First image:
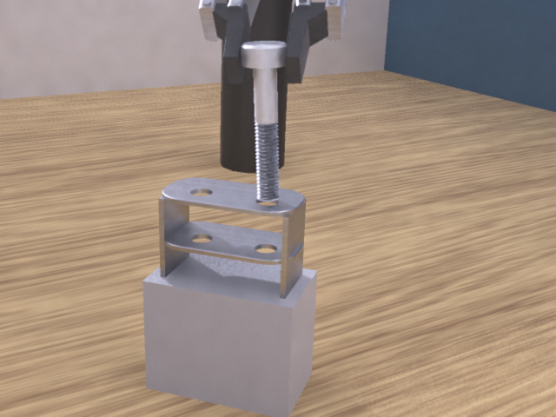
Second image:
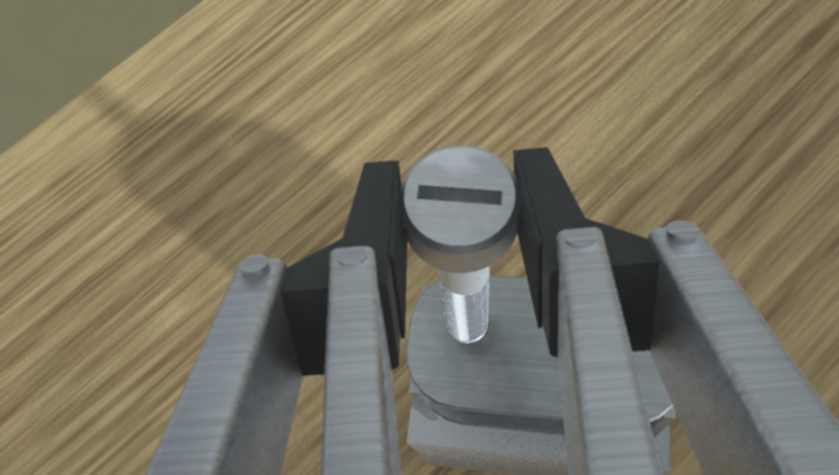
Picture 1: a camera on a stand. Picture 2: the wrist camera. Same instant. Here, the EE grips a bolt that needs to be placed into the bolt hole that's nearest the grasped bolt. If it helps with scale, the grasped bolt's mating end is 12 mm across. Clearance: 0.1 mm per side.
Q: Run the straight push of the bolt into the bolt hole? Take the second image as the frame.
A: No. Swing the bolt's back end 3° to the left, pivoting on its lower end. Shift the bolt 1 mm to the right and 1 mm away from the viewer. Then guide it straight in.
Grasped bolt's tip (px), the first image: [268, 198]
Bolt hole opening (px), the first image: [267, 201]
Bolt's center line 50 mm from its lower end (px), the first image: [265, 103]
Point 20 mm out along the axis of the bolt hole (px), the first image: [268, 164]
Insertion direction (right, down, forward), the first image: [-0.03, 0.94, 0.34]
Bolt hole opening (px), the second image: [468, 322]
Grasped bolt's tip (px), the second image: [467, 323]
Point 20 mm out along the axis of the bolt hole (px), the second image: [463, 300]
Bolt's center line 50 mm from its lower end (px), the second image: [463, 256]
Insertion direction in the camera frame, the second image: [0.13, 0.40, 0.91]
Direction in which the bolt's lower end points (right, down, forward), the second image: [0.07, 0.41, 0.91]
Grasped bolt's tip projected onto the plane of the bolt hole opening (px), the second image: [467, 325]
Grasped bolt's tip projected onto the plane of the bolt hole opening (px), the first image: [268, 201]
